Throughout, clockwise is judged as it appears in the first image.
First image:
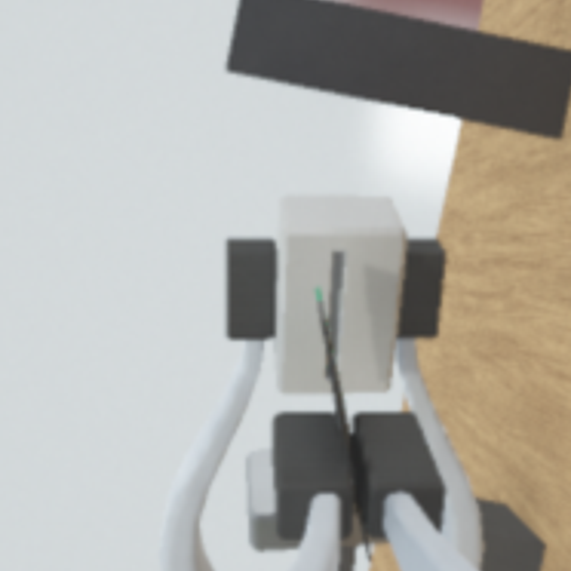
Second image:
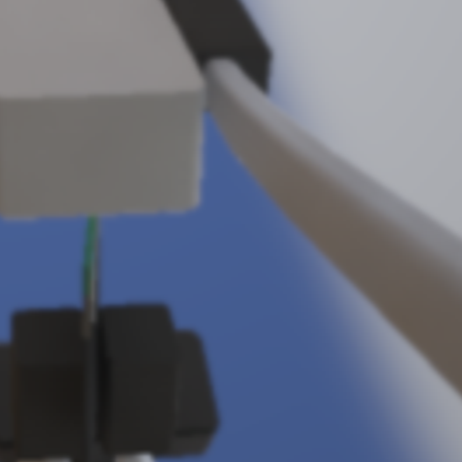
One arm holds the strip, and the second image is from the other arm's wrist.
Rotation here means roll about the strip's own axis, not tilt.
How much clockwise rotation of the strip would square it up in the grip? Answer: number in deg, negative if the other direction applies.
13
